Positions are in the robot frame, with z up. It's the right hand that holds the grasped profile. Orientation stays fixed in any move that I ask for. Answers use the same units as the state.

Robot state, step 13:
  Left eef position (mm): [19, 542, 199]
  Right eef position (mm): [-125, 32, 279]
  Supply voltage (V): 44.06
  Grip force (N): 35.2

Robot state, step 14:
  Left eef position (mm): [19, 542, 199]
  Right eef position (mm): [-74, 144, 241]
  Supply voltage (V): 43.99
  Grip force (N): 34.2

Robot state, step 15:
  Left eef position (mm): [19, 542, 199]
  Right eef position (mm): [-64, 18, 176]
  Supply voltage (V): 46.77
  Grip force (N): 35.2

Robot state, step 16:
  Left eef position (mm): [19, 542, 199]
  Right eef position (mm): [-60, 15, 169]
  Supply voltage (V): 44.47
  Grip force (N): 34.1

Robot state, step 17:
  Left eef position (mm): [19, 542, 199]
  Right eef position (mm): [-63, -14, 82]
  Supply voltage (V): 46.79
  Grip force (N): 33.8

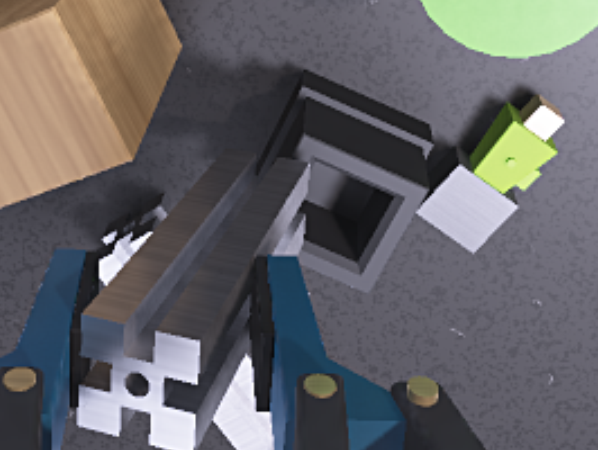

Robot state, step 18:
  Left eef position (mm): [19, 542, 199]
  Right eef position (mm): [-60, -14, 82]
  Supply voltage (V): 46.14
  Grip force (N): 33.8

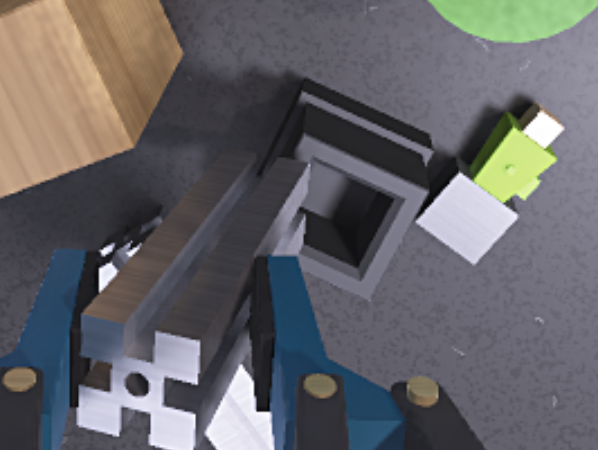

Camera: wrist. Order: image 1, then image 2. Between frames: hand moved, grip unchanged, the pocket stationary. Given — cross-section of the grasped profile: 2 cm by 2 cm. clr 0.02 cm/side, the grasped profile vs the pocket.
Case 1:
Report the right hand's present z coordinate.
82 mm

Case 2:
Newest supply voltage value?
46.14 V

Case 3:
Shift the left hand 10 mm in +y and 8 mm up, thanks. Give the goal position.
[19, 552, 207]
